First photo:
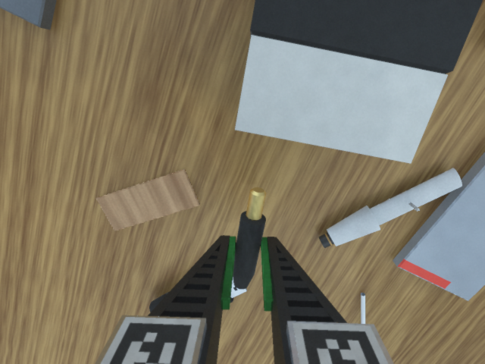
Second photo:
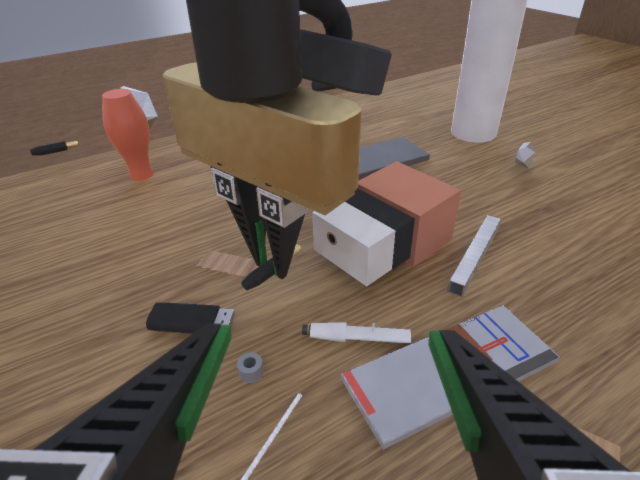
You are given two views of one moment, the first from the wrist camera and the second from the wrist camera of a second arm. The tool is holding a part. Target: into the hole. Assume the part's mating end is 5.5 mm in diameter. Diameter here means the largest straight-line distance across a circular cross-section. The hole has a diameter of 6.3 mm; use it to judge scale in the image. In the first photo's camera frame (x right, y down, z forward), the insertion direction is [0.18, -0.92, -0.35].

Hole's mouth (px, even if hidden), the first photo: (294, 134)
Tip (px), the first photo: (258, 189)
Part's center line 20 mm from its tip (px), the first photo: (249, 238)
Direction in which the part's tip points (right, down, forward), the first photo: [0.14, -0.89, -0.43]
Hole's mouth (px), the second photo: (331, 238)
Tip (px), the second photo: (299, 247)
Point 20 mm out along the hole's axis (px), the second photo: (307, 252)
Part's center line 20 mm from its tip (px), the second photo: (274, 264)
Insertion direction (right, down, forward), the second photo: [0.75, -0.43, 0.51]
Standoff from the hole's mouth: 0.0204 m
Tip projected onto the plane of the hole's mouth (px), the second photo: (324, 233)
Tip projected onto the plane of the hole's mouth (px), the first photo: (271, 130)
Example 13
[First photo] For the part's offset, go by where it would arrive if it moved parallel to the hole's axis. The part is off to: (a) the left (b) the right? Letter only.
a
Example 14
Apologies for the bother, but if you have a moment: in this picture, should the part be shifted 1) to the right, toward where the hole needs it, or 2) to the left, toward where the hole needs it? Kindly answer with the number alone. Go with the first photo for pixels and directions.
1
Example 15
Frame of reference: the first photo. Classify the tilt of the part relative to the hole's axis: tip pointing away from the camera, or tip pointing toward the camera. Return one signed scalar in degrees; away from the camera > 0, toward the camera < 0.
-5
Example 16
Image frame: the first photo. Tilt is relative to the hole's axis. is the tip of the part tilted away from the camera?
no
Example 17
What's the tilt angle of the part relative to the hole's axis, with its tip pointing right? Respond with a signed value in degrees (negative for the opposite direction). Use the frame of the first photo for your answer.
-1
